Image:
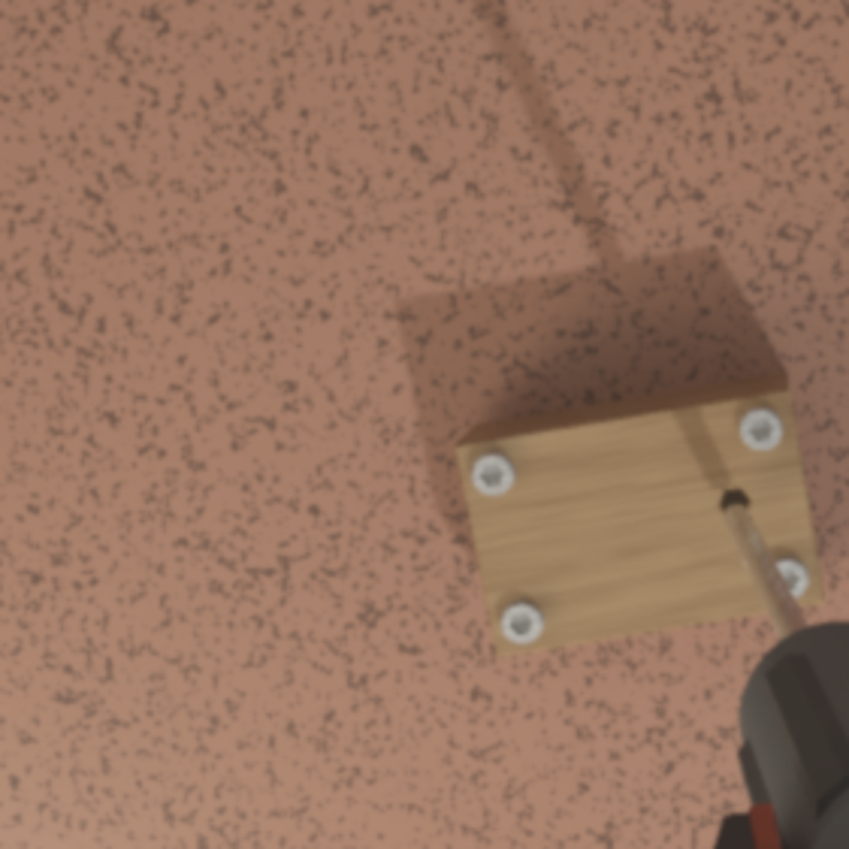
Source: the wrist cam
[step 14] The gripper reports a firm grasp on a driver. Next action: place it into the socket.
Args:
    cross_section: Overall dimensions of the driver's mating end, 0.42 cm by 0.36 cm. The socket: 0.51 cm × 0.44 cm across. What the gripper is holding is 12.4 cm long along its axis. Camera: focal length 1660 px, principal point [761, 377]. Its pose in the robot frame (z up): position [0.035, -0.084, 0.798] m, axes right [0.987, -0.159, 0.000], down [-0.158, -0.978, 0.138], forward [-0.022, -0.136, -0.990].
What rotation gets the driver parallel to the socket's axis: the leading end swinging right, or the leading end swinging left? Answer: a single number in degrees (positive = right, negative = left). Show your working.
Leading end at [736, 515]
50 mm back along its center line: [788, 620]
If it were straight, that would be at [730, 600]
The difference has a component of 58.2 px right
At about 7.71 px/mm, that's 58.2 / 7.71 = 7.5 mm
Its back end leans asin(7.5 / 50) = 9° that way, so its leading end points left
=> 9
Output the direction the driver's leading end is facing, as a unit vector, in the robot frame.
[-0.14, 0.08, -0.99]
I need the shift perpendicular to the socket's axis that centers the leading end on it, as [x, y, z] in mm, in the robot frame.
[-0.1, 1.2, 0.0]
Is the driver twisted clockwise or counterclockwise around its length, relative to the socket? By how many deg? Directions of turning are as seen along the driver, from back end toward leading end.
Hard to tell from this view: somewhere between 9 deg clockwise and 19 deg counterclockwise. A closer look or another angle would help.
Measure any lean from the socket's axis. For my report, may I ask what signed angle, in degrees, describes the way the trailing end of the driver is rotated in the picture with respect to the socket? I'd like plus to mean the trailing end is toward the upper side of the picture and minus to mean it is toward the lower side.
-3°
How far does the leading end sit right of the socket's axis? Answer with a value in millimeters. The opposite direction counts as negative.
0.3
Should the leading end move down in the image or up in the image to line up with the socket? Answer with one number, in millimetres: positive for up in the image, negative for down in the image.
1.1
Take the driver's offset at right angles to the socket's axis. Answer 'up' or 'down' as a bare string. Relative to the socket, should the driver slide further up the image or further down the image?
up
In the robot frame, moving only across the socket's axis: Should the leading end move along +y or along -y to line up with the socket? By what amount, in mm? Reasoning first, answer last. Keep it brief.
Move right ≈ -0.3 mm, along [0.99, -0.16, 0.00]
Move down in the image ≈ -1.1 mm, along [-0.16, -0.99, 0.00]
y: -0.3 × -0.16 + -1.1 × -0.99 = 1.1 mm
=> 1.1 mm +y
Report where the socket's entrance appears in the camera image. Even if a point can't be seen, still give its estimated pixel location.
[734, 502]
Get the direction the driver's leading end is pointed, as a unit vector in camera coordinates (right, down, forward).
[-0.15, -0.19, 0.97]
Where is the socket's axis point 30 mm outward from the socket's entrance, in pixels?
[731, 546]
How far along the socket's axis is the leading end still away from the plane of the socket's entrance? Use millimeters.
Can't tell exactly when looking along the axis: roughly 0 to 27 mm. A look from the side would settle it.
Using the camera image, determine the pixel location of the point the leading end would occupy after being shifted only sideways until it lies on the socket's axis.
[734, 508]
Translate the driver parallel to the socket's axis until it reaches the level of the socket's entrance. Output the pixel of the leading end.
[736, 509]
